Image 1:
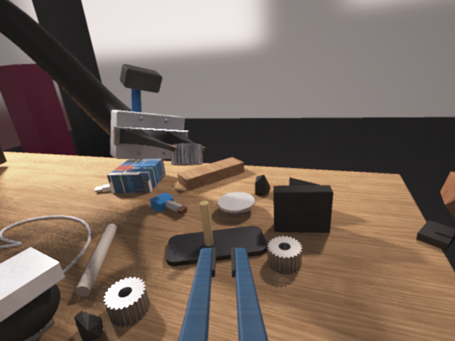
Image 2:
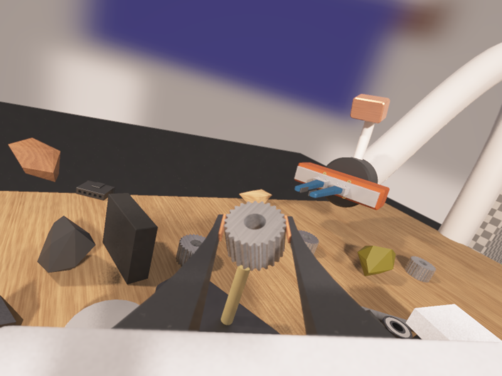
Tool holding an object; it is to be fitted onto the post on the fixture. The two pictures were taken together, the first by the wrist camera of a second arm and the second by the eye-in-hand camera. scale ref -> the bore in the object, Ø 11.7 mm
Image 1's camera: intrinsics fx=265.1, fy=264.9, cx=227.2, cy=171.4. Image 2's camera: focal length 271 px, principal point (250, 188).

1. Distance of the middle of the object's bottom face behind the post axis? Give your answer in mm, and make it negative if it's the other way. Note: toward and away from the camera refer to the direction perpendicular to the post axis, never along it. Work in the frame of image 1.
26.1
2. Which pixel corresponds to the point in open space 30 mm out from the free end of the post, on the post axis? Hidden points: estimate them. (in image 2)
(256, 229)
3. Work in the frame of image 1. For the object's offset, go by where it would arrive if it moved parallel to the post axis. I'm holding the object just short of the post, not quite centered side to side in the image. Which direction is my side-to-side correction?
Rightward.
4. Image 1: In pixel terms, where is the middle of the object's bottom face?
(187, 164)
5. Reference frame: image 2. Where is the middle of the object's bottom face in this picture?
(255, 246)
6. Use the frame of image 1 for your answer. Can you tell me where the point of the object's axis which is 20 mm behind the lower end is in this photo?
(186, 145)
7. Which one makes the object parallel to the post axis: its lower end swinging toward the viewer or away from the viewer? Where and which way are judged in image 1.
Away
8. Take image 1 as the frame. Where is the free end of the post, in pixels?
(204, 202)
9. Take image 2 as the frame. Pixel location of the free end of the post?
(244, 266)
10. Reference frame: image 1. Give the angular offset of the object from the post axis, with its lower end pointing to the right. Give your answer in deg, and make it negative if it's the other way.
-6
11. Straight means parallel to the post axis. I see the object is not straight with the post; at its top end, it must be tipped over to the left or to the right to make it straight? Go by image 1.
It must be tipped to the left.
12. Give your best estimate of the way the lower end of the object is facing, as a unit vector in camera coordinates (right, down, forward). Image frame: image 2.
[0.03, 0.79, 0.62]
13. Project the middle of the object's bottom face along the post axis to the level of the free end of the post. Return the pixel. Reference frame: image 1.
(191, 193)
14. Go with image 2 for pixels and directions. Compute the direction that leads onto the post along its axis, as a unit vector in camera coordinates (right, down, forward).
[-0.28, 0.91, 0.32]
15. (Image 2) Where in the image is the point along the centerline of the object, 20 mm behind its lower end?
(254, 221)
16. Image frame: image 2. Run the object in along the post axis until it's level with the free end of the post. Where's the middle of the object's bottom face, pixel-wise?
(239, 293)
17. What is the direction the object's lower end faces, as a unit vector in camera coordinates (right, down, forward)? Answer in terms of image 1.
[0.04, 1.00, -0.05]
